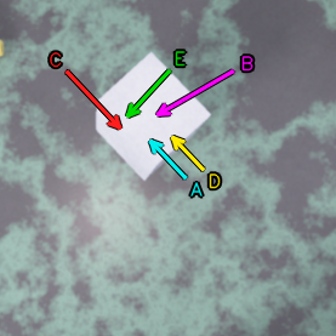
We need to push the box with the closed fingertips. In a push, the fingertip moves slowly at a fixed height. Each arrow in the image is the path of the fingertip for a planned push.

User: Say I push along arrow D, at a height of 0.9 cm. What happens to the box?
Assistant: It slides, and turns counterclockwise by about 15° (seen from above).
